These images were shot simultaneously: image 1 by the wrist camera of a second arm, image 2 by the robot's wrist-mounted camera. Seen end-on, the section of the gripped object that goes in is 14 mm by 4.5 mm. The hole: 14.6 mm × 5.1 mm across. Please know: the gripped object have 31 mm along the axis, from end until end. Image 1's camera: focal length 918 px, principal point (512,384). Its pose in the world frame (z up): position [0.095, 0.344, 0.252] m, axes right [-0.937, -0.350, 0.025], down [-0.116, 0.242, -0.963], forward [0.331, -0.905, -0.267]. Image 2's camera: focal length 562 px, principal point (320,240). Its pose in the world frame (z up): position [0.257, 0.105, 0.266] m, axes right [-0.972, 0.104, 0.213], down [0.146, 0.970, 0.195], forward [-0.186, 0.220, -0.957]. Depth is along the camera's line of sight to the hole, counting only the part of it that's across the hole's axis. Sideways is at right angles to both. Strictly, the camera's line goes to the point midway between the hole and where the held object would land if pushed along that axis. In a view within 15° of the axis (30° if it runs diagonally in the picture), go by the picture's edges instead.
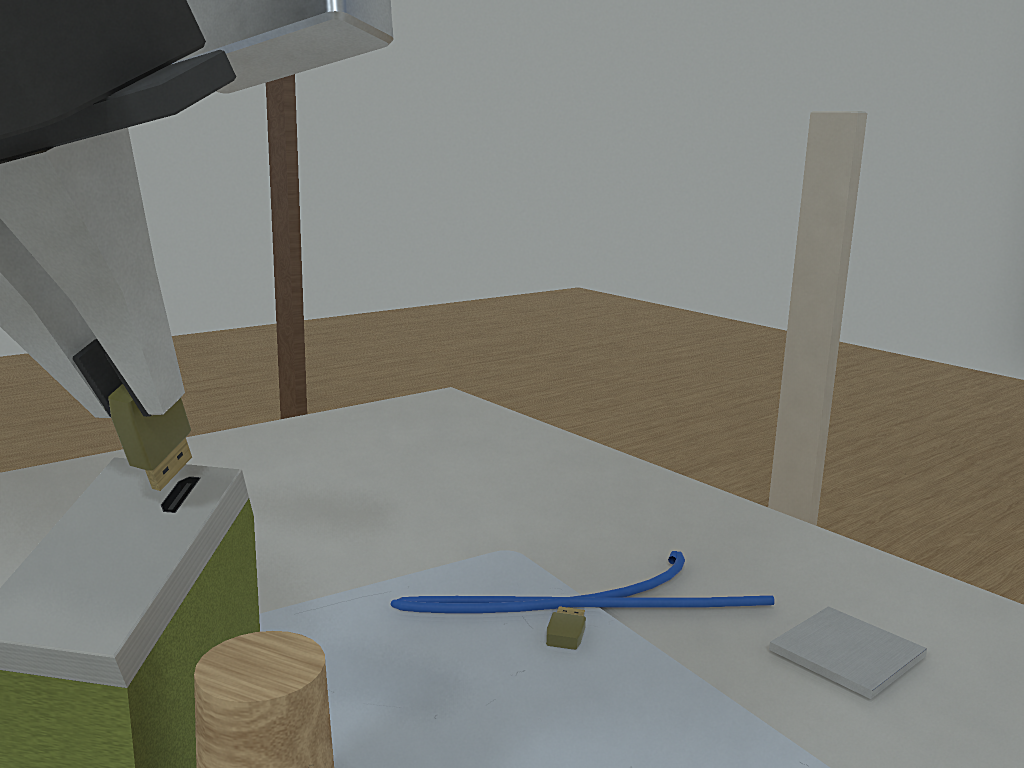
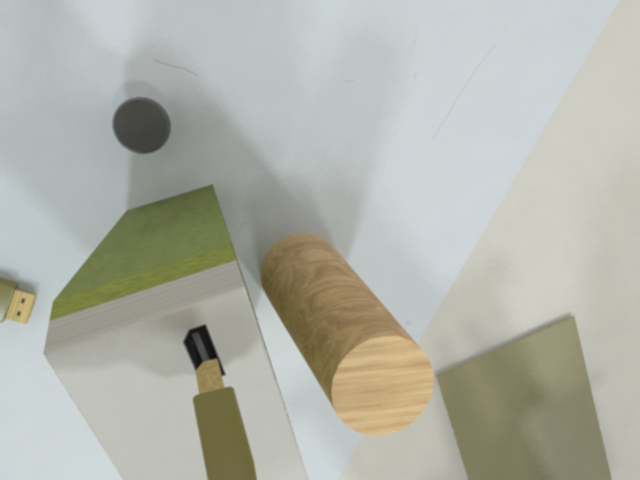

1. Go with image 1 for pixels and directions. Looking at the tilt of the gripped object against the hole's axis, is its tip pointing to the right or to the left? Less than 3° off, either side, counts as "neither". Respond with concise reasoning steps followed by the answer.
Tip at (170,472)
10 mm back along its center line: (160,445)
If it were straight, that would be at (160,443)
The difference has a component of 1.1 px to the left
At about 4.03 px/mm, that's 1.1 / 4.03 = 0.3 mm
Its rear end leans asin(0.3 / 10) = 2° that way, so its tip points to the right
Answer: neither
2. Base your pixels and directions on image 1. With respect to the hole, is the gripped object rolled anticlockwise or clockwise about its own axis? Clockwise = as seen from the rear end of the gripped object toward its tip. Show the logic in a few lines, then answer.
Across its tip, its midline runs from (153,489) to (185,456)
Matched to the hole, that would run from (157,490) to (181,455)
So it's rolled about 10° clockwise
Answer: clockwise
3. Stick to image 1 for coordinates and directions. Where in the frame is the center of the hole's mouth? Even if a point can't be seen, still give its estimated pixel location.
(179,493)
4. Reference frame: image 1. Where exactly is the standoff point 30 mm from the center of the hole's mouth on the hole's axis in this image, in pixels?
(151,405)
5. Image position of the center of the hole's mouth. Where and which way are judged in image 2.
(203,354)
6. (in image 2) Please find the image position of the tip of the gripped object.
(209,385)
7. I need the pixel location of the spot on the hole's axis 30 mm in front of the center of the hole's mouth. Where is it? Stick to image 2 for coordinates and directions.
(223,470)
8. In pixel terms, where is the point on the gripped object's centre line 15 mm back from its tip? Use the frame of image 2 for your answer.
(223,446)
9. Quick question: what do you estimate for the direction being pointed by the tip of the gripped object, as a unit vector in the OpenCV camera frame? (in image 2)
[-0.32, -0.53, 0.78]
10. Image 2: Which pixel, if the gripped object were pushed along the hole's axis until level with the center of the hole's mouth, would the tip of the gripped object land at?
(204,357)
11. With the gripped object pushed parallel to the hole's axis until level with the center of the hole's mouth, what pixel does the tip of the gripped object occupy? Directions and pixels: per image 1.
(177,496)
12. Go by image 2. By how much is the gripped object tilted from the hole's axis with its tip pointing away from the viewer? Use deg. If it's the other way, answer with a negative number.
-4
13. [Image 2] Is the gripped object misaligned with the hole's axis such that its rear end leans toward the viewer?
no
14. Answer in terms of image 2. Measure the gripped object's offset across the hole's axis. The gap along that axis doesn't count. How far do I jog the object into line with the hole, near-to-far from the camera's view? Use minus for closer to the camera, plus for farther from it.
-0.9 mm
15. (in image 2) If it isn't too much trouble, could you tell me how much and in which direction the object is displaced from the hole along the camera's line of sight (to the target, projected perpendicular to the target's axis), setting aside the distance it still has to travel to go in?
0.9 mm away from the camera
